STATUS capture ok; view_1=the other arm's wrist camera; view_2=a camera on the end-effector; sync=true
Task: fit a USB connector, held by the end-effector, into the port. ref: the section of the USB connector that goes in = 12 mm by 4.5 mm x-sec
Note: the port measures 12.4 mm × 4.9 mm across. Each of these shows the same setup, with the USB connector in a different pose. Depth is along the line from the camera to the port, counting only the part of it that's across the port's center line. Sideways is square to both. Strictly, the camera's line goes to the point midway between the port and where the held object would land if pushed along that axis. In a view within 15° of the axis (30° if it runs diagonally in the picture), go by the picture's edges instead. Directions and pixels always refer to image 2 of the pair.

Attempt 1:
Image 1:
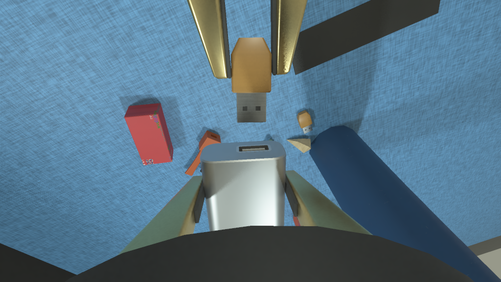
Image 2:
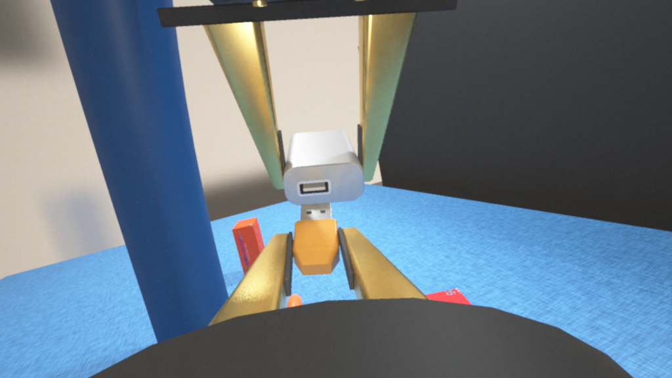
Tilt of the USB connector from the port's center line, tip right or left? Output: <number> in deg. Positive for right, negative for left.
2
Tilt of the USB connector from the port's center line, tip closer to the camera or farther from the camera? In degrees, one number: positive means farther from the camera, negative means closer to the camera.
-9
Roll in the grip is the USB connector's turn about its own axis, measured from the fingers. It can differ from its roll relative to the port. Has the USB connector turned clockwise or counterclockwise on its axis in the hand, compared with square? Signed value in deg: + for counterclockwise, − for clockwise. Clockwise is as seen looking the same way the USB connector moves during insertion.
0
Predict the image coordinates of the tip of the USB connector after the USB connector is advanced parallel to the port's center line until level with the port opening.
(315, 196)

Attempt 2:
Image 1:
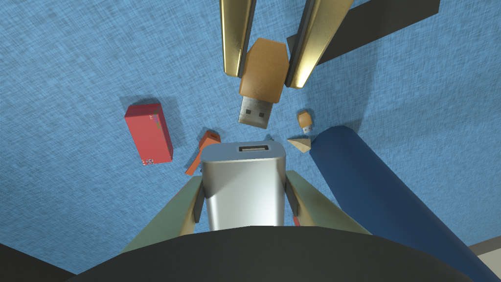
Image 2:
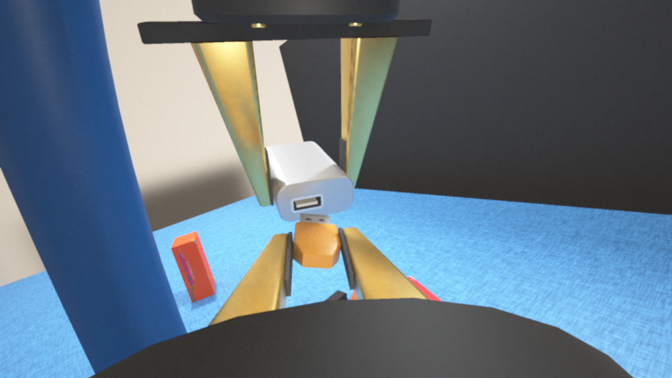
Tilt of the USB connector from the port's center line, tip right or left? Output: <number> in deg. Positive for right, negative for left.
9
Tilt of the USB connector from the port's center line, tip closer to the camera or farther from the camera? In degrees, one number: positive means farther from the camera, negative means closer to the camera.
12
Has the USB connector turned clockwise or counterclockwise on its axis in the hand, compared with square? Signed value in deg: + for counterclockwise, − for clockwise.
-10
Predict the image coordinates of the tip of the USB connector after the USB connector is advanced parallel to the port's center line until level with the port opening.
(307, 207)

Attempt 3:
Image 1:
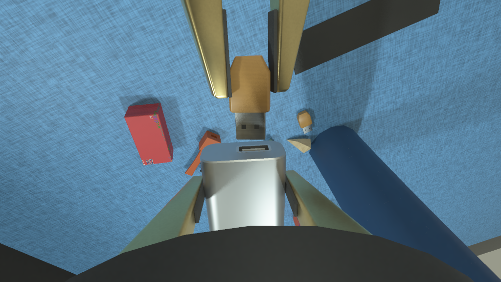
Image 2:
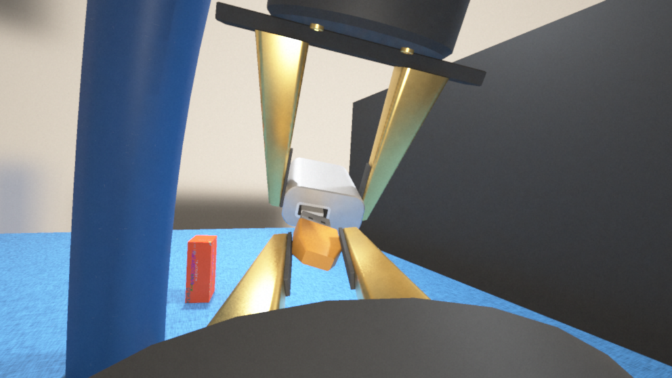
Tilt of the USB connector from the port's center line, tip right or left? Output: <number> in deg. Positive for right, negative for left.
0
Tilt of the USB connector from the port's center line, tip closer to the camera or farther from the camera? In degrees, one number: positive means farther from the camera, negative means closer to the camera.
0
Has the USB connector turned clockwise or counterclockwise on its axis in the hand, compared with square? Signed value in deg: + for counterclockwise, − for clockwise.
-25
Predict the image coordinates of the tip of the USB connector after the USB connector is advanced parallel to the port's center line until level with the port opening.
(313, 215)

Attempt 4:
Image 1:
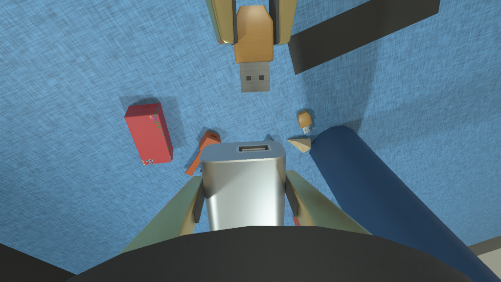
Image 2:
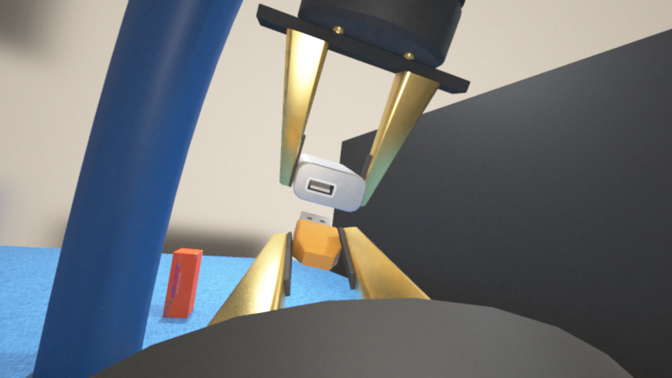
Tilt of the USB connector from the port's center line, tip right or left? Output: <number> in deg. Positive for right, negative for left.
2
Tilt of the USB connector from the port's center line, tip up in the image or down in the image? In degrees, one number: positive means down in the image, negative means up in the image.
-8
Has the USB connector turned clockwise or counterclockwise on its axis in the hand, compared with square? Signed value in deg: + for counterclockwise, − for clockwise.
-20
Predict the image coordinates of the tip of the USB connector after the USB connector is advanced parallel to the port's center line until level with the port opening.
(310, 206)

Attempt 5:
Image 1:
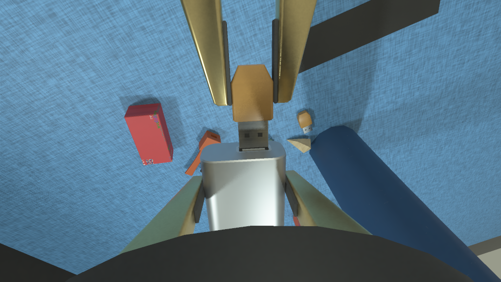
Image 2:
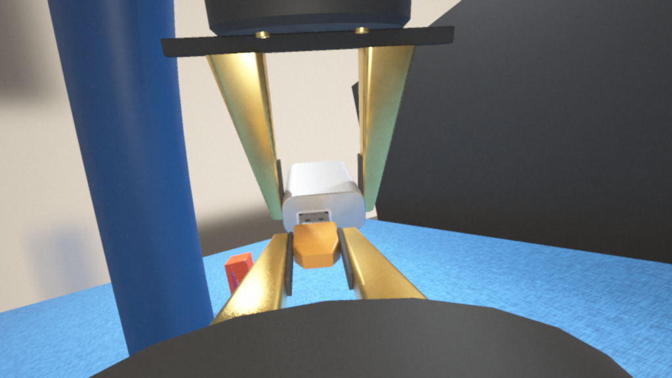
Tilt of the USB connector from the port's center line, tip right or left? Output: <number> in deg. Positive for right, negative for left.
0
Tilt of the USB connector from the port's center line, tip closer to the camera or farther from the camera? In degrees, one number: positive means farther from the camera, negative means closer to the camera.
0
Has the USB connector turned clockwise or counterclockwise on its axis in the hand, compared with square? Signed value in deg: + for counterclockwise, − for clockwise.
0
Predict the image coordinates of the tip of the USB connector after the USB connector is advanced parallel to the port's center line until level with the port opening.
(314, 217)

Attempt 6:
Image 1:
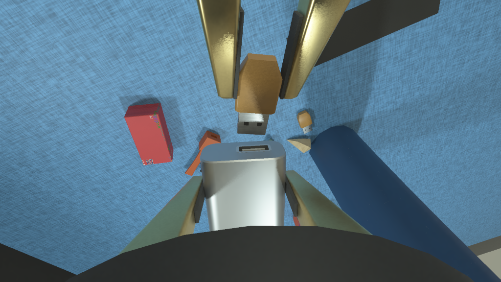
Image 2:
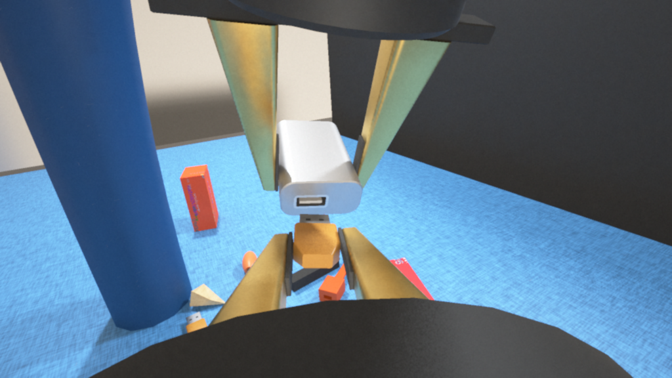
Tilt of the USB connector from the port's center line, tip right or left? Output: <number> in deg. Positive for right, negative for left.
3
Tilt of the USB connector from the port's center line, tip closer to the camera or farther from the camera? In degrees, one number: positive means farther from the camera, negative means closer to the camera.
21
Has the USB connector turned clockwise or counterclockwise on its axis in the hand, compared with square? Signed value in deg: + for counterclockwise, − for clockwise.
-7
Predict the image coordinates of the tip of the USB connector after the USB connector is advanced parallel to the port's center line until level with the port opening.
(311, 209)
